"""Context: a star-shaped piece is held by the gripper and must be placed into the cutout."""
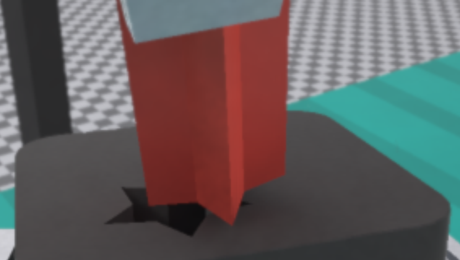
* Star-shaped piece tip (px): (212, 175)
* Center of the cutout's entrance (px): (174, 204)
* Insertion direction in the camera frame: [0.03, 0.92, 0.38]
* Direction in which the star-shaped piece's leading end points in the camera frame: [0.05, 0.72, 0.69]
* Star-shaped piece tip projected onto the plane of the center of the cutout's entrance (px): (213, 199)

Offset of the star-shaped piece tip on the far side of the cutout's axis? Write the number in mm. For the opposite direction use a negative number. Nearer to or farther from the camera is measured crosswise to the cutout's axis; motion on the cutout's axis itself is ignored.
0.6

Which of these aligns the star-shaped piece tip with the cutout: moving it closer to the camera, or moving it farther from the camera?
Closer

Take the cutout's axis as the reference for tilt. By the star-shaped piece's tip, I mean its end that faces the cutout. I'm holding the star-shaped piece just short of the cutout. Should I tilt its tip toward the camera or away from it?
Toward the camera.

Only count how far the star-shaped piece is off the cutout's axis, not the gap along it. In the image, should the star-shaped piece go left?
Yes

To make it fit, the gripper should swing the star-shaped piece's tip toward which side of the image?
Left
